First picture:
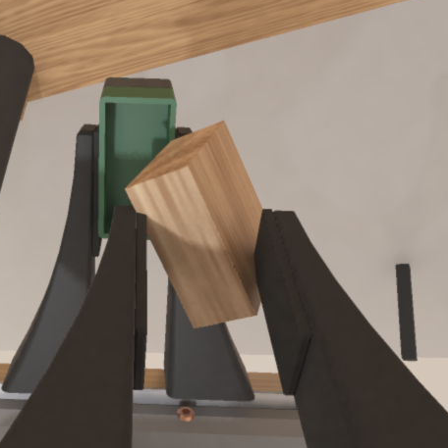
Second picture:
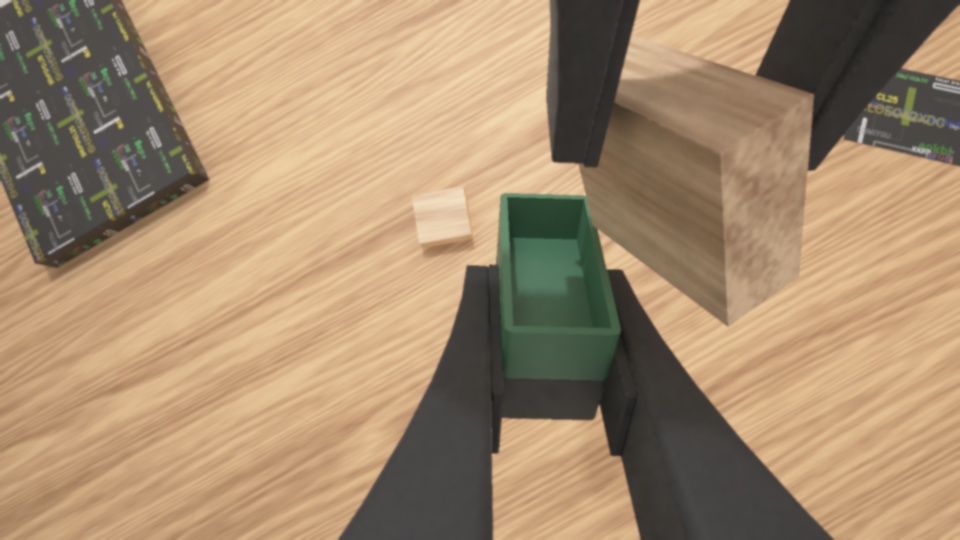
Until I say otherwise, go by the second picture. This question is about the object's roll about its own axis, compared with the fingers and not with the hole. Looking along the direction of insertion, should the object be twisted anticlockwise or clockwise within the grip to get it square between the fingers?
clockwise
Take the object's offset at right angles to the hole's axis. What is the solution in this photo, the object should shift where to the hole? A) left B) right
A
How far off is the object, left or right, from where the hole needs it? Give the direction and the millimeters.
22 mm right
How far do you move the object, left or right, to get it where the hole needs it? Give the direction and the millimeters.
22 mm left
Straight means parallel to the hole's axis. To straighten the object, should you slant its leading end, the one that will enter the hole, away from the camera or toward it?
toward
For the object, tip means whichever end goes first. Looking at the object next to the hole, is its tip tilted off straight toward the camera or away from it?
Its tip is tilted off away from the camera.
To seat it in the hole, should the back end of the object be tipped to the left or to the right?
right
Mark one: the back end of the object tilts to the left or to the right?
left
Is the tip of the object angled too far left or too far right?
Too far right
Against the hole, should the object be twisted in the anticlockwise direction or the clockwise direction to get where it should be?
clockwise
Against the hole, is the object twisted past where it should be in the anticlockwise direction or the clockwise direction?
anticlockwise
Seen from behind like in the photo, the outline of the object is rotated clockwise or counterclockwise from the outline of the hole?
counterclockwise
